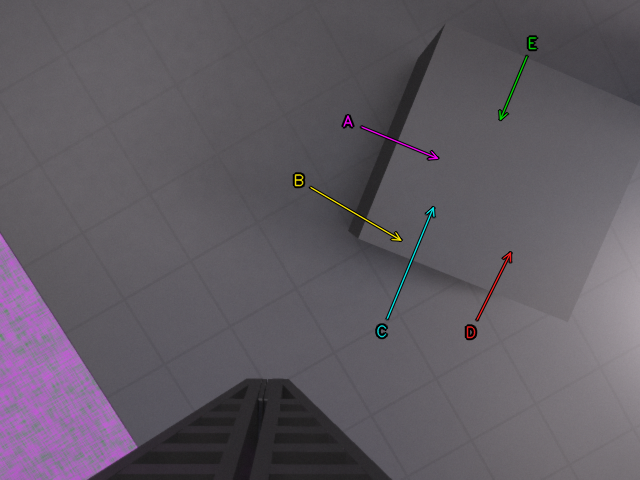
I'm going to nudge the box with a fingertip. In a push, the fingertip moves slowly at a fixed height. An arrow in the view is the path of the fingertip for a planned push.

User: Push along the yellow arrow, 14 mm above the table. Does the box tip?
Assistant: No.
